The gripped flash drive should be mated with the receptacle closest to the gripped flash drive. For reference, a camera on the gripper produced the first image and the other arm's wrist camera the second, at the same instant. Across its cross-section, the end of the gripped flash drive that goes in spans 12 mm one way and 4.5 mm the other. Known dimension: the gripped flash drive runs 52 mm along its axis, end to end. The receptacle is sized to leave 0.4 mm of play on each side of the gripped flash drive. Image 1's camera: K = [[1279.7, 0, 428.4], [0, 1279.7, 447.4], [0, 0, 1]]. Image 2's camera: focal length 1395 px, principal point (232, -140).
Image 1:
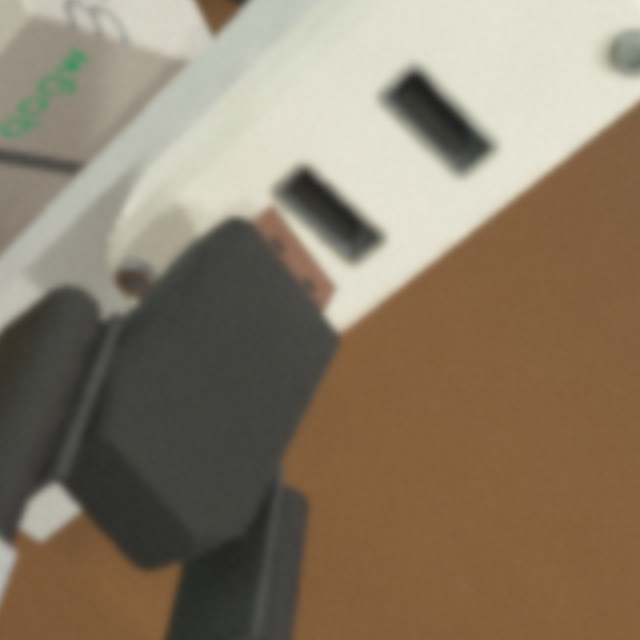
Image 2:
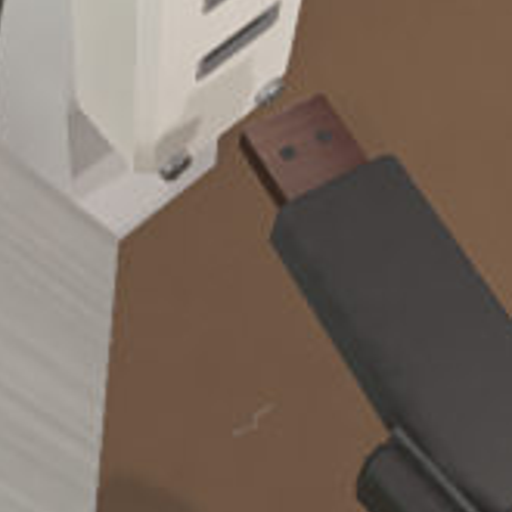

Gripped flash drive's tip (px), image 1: (291, 255)
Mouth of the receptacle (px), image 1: (329, 215)
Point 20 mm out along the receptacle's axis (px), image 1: (304, 313)
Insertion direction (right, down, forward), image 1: [0.07, -0.65, 0.75]
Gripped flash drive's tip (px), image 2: (279, 118)
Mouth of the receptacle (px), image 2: (238, 40)
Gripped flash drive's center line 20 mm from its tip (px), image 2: (367, 249)
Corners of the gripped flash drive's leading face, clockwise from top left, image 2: (241, 127), (321, 90), (315, 109), (236, 145)
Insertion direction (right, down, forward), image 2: [-0.66, -0.64, 0.40]
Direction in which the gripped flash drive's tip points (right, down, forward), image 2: [-0.50, -0.68, 0.53]
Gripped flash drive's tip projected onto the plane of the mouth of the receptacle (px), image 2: (221, 56)
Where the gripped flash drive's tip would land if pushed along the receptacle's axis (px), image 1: (305, 204)
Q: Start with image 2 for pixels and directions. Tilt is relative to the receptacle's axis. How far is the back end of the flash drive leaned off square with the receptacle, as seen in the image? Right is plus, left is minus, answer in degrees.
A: -9°
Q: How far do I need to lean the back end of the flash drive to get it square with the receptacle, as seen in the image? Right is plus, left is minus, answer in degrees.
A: 9°
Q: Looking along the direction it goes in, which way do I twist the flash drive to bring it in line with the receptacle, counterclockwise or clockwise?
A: Twist it 6° counterclockwise.
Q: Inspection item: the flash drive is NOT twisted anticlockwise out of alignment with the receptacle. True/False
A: True
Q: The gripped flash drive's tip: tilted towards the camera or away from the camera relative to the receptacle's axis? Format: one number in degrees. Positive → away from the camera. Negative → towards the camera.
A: 8
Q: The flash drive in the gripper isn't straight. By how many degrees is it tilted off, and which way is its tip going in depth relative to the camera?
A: 8°, tip away from the camera
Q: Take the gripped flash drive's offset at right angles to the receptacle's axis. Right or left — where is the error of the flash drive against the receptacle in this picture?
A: Left
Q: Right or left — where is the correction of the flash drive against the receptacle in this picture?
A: Right
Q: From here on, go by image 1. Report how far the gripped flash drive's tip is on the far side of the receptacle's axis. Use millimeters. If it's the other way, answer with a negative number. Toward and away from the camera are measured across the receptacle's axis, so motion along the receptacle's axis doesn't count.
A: -0.6
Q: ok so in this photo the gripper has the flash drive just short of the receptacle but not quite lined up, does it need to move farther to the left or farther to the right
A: farther to the right
